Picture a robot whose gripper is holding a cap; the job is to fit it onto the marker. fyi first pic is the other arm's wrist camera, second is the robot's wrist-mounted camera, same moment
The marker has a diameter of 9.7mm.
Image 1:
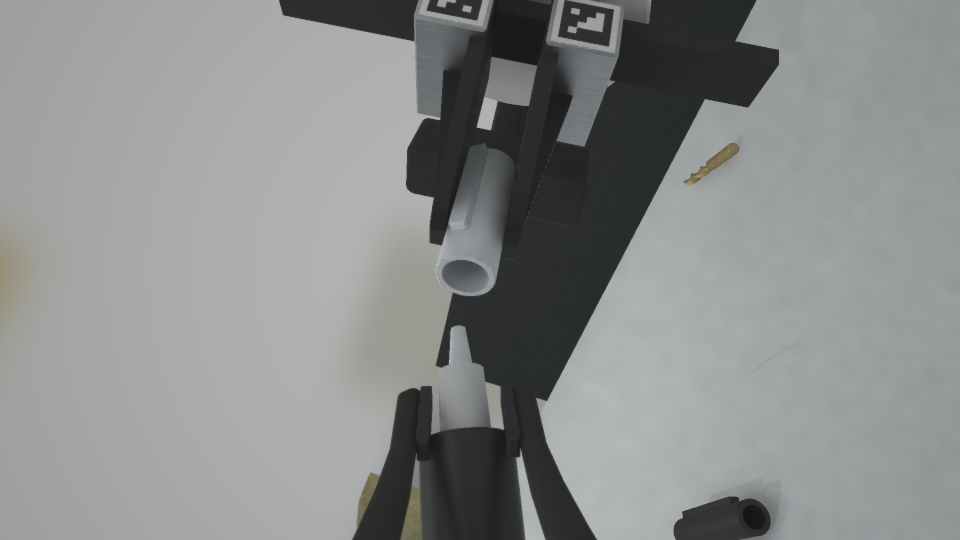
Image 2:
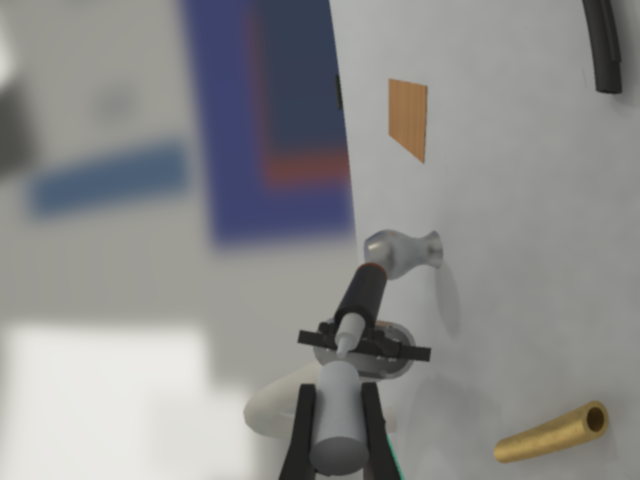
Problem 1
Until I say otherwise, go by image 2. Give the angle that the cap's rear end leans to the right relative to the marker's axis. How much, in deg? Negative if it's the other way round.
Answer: +11
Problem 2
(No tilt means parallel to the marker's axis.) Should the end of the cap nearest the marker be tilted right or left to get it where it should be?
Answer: right
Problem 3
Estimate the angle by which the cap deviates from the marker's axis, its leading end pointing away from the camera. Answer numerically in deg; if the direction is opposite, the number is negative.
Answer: +17
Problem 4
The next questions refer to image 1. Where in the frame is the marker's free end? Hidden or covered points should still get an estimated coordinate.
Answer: (458, 328)
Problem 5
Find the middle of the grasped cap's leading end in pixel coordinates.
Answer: (465, 276)
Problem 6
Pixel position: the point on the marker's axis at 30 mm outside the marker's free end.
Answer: (449, 206)
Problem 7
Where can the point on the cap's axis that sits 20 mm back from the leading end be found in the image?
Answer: (480, 214)
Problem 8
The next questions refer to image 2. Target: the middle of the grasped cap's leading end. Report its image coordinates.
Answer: (338, 377)
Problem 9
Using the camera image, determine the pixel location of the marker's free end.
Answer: (340, 355)
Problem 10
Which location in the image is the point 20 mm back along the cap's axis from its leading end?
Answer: (338, 414)
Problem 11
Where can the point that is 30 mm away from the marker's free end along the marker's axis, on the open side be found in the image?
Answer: (313, 417)
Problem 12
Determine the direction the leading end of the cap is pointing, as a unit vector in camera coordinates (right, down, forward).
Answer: [0.05, -0.08, 1.00]
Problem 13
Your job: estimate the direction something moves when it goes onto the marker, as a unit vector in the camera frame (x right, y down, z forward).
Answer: [0.30, -0.30, 0.91]
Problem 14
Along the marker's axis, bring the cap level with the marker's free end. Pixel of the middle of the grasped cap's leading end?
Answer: (346, 355)
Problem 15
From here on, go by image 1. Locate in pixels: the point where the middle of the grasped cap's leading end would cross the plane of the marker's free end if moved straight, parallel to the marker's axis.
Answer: (469, 328)
